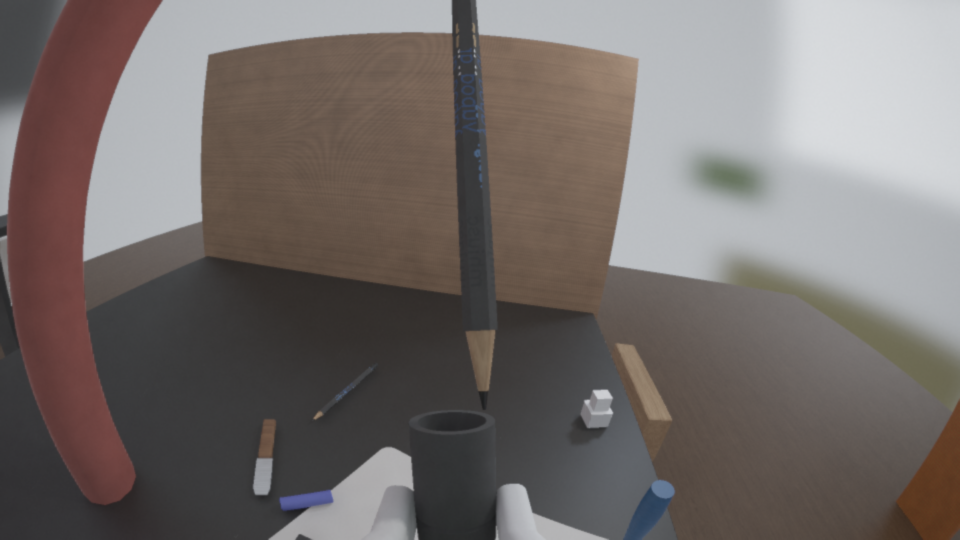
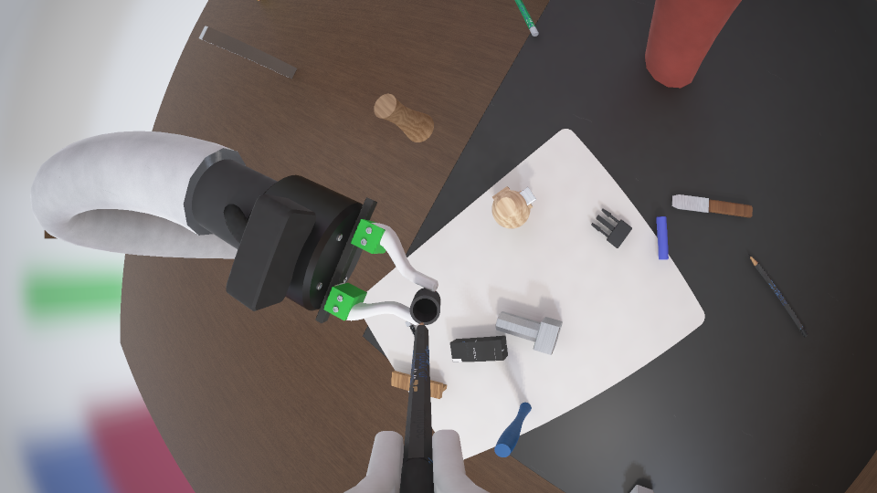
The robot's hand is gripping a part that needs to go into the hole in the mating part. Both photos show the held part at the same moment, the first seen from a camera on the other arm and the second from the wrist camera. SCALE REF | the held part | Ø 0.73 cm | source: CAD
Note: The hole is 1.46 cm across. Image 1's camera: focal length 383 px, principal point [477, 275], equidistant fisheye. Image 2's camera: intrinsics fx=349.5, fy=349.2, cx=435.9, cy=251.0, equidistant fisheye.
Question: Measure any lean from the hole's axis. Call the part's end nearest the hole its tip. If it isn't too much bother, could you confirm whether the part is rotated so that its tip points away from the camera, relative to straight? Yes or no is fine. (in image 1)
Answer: No
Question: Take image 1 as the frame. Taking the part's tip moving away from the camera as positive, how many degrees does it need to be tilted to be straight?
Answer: 3°
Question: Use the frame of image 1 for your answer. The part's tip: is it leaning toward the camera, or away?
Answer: toward
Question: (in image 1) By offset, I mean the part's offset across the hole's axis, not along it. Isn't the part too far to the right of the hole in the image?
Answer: Yes
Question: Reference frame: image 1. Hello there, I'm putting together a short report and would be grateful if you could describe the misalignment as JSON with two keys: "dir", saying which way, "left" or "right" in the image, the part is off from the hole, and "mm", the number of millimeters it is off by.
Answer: {"dir": "right", "mm": 6.9}
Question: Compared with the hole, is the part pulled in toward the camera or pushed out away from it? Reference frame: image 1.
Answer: Pushed out
